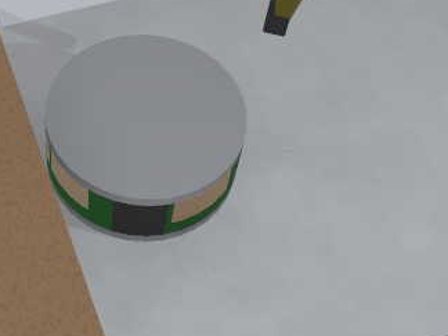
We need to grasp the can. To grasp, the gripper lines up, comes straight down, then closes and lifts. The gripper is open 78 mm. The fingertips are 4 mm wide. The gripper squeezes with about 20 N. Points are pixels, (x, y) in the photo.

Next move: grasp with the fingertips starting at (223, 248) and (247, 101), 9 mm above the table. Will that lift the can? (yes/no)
no
